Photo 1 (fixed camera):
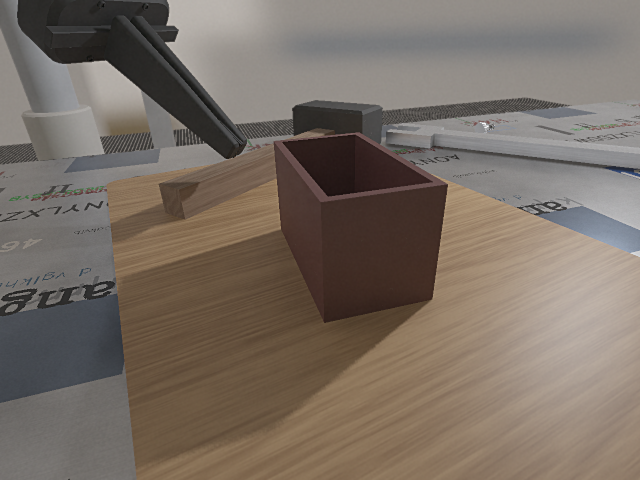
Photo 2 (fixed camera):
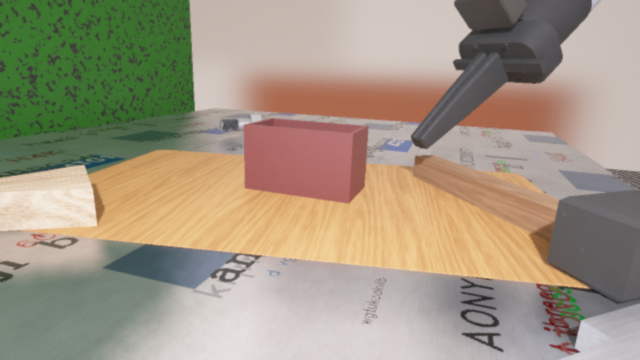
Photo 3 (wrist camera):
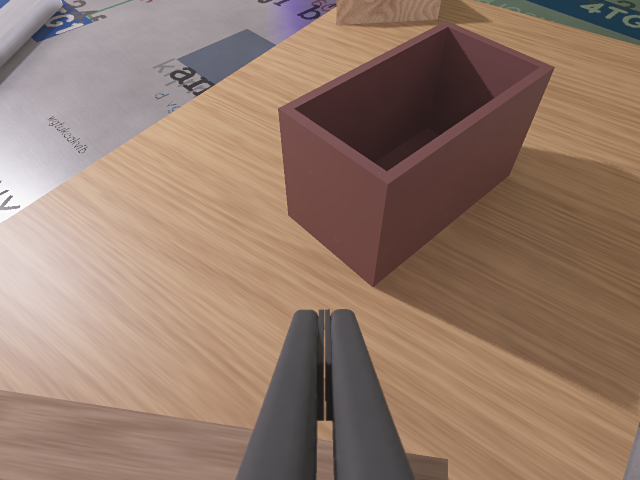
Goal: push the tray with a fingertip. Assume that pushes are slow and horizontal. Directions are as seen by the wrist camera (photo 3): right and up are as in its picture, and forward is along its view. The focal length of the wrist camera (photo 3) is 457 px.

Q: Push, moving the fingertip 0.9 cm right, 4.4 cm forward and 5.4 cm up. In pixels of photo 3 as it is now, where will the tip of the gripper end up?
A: (347, 159)

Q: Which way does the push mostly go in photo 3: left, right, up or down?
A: up

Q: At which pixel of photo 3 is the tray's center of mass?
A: (410, 154)

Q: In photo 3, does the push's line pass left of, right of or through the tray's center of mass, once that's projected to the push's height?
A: Left of it

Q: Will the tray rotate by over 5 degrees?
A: Yes.
